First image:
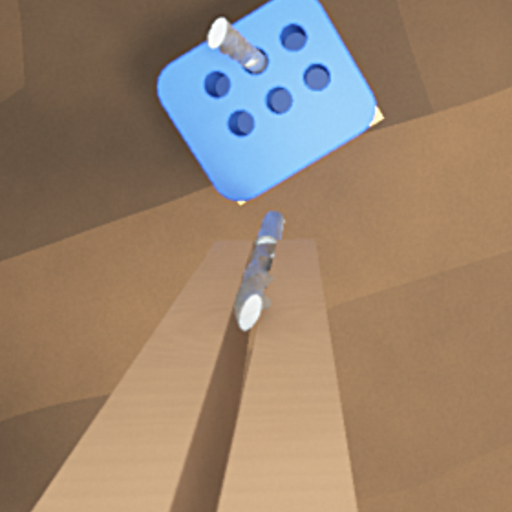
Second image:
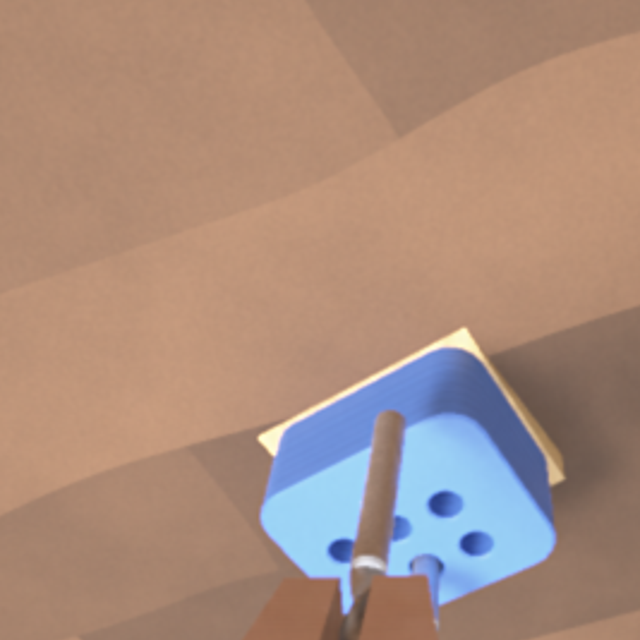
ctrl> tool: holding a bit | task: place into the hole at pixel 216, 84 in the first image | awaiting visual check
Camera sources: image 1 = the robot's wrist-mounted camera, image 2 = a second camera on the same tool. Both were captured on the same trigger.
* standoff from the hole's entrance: 6.5 mm
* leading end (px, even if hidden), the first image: [273, 220]
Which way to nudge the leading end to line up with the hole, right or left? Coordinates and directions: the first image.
left
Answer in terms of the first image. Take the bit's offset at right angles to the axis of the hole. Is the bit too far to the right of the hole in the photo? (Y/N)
Y
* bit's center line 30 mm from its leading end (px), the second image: [369, 567]
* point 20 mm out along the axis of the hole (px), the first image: [199, 79]
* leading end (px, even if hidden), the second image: [391, 421]
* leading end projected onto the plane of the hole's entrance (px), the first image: [275, 216]
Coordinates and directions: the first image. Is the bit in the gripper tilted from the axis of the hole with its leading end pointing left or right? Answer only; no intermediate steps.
left
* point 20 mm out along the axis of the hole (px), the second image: [478, 635]
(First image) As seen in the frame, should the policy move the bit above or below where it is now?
Above
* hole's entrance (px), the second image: [476, 545]
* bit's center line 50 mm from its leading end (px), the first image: [259, 275]
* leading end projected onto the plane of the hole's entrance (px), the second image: [393, 395]
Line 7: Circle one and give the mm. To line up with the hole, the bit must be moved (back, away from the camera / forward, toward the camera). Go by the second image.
Back, away from the camera, 28.2 mm
